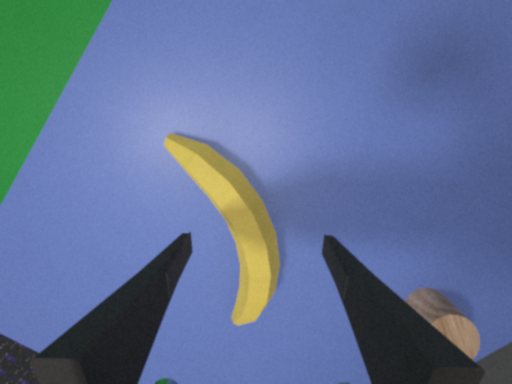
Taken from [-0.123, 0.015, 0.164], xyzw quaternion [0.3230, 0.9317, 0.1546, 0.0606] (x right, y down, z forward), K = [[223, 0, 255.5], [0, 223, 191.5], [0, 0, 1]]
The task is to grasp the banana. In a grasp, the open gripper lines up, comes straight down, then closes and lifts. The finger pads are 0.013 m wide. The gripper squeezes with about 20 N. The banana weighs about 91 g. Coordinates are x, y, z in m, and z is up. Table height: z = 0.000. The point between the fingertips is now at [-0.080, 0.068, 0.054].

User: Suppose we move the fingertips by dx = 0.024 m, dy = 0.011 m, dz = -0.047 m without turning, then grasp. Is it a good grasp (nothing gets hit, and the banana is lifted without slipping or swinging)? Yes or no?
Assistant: Yes

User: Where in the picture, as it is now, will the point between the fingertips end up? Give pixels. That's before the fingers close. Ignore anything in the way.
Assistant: [241, 236]

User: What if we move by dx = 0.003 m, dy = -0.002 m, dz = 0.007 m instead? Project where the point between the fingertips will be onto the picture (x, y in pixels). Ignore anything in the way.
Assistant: [250, 251]

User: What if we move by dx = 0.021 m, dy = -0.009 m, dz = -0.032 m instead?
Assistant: [226, 225]

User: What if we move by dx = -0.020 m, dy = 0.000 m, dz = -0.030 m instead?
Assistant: [280, 202]
